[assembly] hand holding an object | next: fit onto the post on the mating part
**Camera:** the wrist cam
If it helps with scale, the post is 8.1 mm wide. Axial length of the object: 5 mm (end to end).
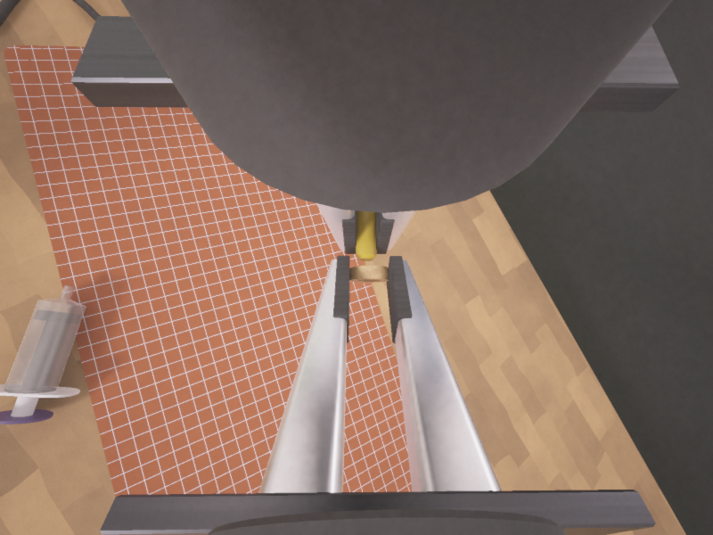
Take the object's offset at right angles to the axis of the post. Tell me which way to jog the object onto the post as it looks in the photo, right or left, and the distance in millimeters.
Left, 1.1 millimeters
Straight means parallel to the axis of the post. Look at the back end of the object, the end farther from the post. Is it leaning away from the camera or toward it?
Away
